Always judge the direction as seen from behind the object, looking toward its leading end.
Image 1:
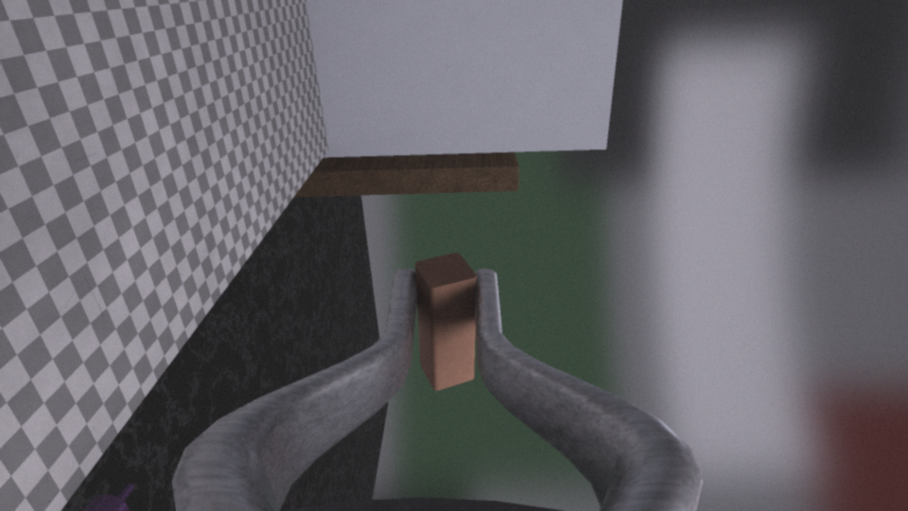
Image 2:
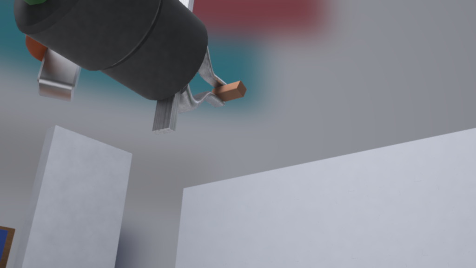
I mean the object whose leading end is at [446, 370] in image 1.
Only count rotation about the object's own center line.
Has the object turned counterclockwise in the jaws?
yes
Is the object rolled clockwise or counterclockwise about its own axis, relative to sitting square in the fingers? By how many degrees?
counterclockwise, 23°
